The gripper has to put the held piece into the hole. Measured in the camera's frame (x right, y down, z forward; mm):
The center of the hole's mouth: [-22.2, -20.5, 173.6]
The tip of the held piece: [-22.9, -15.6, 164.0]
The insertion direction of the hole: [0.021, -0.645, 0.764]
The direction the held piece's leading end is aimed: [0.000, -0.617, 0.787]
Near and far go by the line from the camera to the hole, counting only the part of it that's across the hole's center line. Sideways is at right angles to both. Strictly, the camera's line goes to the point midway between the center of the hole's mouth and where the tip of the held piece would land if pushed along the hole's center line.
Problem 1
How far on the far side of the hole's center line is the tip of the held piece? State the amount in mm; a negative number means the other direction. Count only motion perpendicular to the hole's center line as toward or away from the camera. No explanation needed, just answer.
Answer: -2.2
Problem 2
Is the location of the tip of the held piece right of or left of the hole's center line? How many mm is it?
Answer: left, 1.2 mm
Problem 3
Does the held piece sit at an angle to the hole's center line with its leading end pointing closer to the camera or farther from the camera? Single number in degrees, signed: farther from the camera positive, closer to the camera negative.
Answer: 2
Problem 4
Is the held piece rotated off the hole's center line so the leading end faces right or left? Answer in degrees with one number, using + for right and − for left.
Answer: -1
